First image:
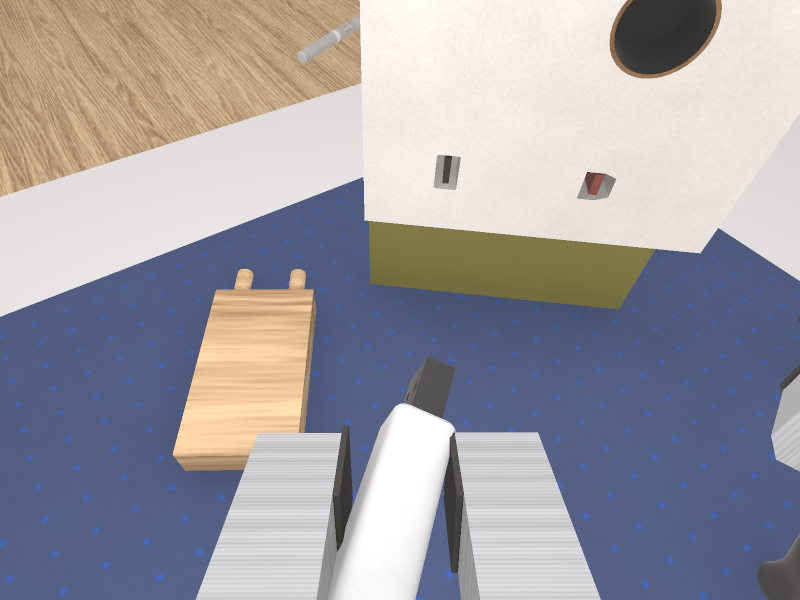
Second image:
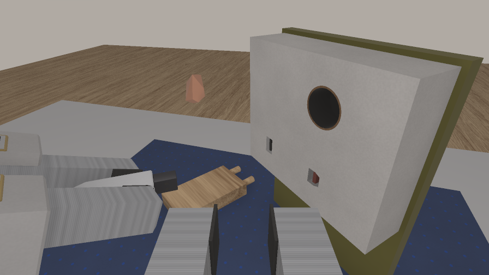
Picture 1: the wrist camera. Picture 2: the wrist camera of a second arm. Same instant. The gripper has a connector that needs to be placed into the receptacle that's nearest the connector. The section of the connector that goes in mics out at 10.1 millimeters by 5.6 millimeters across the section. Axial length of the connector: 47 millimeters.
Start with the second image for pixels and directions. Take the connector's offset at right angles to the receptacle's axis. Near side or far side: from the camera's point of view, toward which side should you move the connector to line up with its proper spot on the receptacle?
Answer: Near side
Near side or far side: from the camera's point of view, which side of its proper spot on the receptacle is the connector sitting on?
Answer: Far side
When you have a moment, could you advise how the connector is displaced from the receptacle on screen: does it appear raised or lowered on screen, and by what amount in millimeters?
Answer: Lowered, 2 mm
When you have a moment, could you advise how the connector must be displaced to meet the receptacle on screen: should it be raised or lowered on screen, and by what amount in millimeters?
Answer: Raised, 2 mm
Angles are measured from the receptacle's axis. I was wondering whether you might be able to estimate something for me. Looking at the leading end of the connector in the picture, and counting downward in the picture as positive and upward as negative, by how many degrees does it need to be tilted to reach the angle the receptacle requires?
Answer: -8°
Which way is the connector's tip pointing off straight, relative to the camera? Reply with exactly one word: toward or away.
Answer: toward
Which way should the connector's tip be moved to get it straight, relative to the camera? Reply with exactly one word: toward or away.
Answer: away
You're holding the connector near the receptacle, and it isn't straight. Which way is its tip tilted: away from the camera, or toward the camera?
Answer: toward
